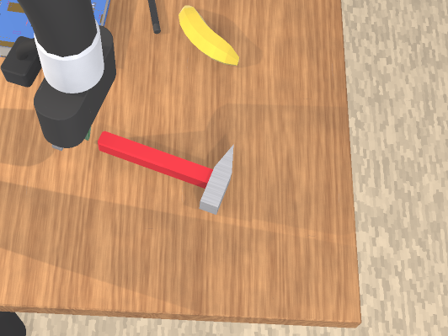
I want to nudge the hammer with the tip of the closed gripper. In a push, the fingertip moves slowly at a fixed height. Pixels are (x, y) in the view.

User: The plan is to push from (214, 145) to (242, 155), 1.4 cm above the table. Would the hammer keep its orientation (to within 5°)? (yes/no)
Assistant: no
